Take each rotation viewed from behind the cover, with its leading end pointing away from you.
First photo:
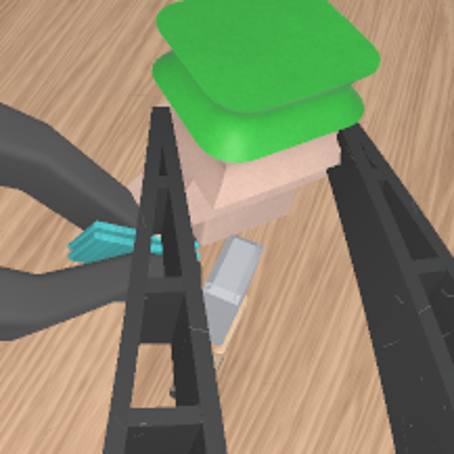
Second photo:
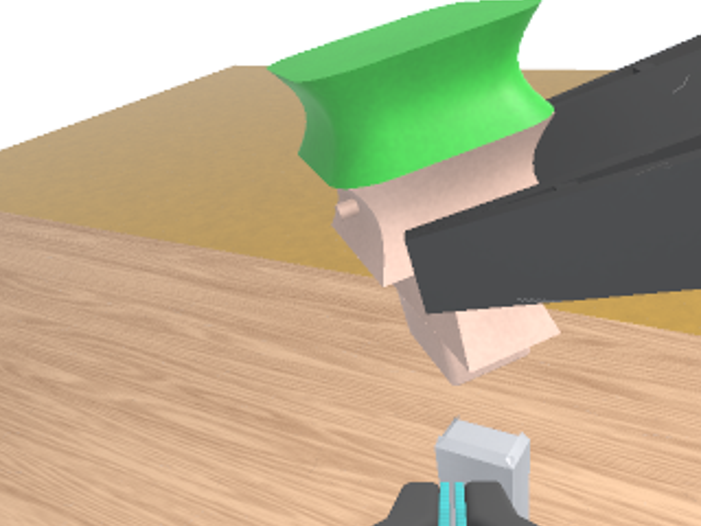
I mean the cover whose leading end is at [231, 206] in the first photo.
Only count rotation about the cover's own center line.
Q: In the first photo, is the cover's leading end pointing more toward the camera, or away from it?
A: Away
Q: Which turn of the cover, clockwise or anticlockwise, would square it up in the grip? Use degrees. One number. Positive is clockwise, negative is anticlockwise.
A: 19
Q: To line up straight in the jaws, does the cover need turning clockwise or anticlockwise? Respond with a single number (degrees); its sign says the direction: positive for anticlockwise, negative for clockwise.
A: -19
